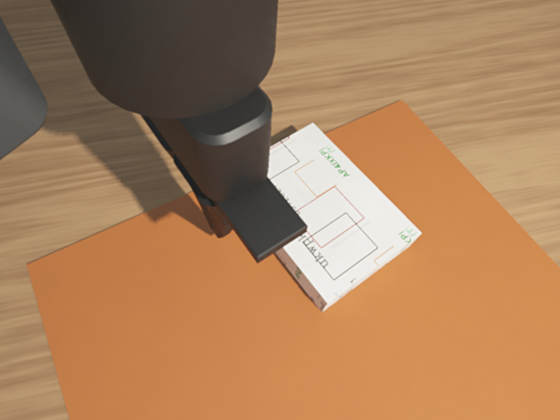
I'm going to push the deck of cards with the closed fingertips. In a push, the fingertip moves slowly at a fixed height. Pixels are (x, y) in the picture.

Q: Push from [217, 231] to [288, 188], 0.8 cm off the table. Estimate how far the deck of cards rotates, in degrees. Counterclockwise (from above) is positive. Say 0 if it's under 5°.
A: -20

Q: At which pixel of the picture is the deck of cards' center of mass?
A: [317, 209]

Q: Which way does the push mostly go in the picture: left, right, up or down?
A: right
